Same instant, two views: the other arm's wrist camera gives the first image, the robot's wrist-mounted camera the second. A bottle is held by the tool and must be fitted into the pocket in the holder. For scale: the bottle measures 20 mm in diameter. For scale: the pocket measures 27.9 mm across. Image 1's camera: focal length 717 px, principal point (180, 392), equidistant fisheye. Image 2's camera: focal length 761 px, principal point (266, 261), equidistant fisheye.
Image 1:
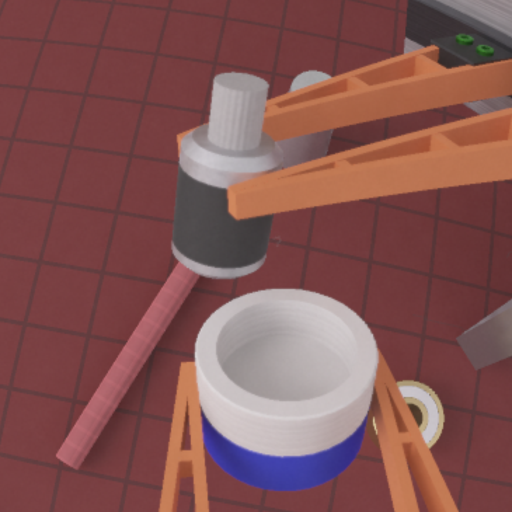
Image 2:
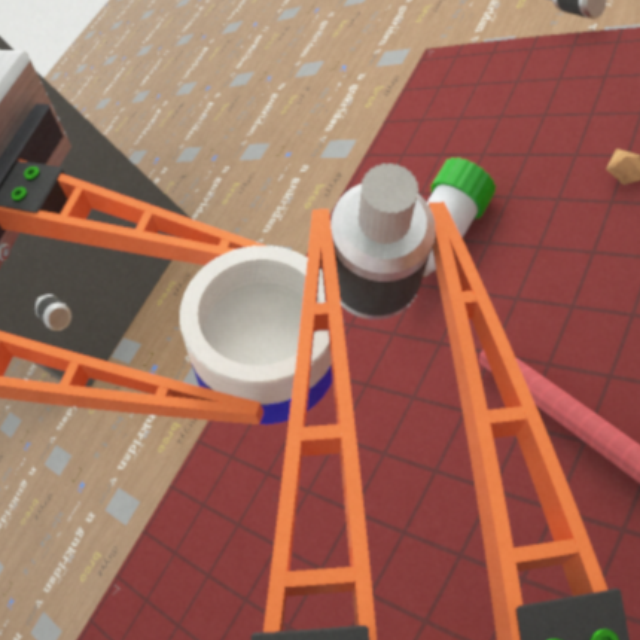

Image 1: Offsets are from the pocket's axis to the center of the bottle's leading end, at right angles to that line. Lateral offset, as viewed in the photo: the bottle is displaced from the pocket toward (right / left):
Left
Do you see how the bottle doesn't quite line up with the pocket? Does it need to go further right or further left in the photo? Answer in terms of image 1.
It needs to go further right.
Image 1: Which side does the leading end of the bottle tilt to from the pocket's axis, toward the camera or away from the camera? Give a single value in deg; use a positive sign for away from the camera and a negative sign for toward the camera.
-4
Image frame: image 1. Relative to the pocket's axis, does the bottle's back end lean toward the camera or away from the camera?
Away
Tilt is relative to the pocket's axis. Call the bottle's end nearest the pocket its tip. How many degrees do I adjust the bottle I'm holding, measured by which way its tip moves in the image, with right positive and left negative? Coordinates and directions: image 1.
8°
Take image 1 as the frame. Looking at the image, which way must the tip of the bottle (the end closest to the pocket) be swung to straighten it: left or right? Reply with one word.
right
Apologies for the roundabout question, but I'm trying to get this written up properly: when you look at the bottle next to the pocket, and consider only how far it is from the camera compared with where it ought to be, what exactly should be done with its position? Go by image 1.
Move it closer to the camera
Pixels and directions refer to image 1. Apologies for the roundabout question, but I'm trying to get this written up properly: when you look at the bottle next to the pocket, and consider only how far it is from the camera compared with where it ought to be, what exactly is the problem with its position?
It's too far from the camera
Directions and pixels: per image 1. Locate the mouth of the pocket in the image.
(286, 347)
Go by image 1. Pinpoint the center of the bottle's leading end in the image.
(217, 256)
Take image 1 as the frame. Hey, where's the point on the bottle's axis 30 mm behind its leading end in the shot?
(235, 129)
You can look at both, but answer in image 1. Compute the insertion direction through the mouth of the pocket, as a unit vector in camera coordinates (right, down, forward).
[0.07, 0.66, 0.75]
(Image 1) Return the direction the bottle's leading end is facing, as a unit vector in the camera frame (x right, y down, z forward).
[-0.08, 0.70, 0.71]
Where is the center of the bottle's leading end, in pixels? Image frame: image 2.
(374, 280)
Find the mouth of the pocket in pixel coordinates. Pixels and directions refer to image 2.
(259, 310)
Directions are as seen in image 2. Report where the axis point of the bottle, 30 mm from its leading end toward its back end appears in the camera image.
(385, 214)
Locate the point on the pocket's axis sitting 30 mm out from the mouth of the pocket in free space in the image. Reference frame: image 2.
(248, 229)
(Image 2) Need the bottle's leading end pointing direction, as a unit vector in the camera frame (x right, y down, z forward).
[0.06, 0.43, 0.90]
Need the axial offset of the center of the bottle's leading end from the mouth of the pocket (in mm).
5 mm
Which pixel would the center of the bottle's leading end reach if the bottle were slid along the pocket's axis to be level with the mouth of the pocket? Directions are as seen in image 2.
(372, 293)
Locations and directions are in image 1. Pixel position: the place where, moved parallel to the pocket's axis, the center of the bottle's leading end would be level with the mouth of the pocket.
(218, 275)
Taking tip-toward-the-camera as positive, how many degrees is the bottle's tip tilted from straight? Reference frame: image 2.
-9 degrees
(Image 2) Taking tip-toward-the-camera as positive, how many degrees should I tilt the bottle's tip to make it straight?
9 degrees
